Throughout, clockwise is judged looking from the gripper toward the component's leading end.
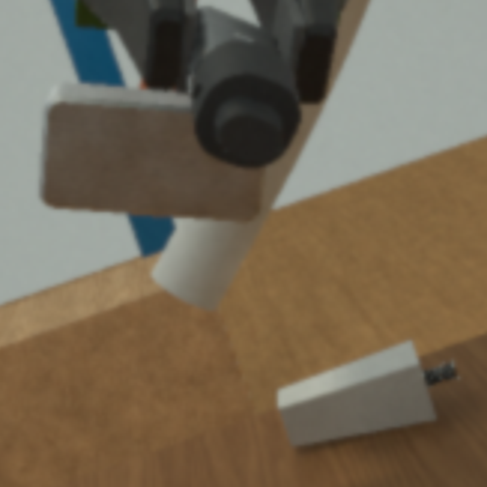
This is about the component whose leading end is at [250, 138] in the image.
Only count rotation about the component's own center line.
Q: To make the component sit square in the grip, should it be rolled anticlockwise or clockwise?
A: Clockwise
